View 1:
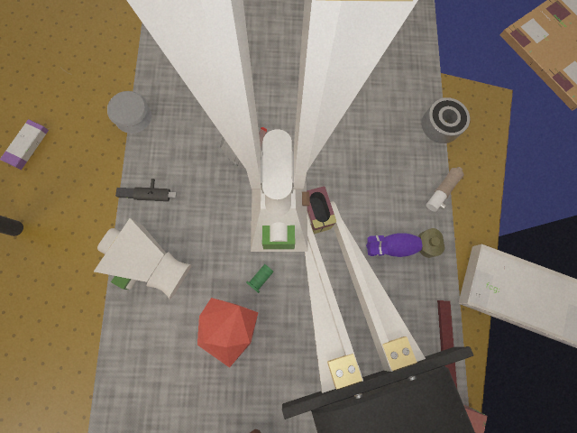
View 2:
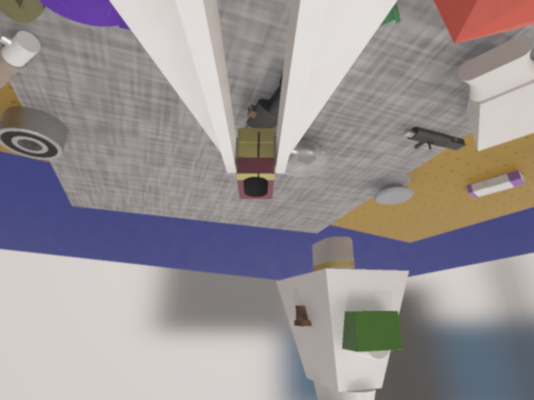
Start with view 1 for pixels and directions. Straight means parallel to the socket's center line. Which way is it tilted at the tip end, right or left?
right

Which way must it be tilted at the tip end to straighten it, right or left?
left

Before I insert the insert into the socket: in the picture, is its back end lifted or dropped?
Lifted

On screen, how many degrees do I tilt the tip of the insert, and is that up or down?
4.1°, up

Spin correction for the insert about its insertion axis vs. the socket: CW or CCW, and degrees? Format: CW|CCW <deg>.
CCW 15.9

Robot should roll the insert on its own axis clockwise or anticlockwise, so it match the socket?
anticlockwise

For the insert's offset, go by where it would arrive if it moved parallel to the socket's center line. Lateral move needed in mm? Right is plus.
29.4 mm

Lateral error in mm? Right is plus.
-29.4 mm

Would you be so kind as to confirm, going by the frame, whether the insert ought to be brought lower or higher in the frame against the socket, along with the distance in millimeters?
Higher, 14.8 mm

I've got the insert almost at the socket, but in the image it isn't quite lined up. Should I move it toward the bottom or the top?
top

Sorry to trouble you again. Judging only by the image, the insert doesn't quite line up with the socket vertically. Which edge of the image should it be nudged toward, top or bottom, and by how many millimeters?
Top, 14.8 mm
